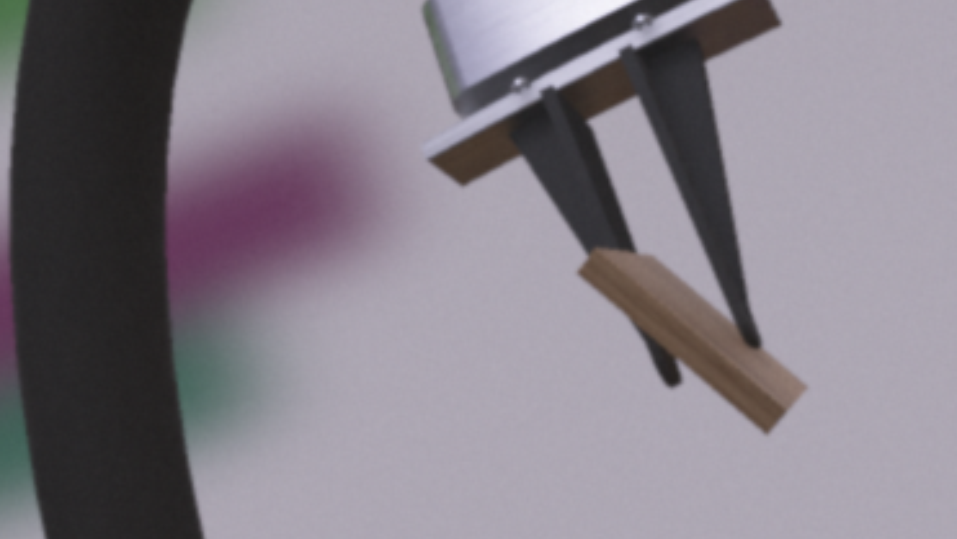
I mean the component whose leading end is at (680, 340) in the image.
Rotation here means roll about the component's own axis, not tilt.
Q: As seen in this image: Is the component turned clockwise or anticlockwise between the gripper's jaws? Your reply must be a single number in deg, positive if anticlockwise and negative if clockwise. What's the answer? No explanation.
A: 25.0
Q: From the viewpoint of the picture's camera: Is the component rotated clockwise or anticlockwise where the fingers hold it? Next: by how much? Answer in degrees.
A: anticlockwise, 25.0 degrees
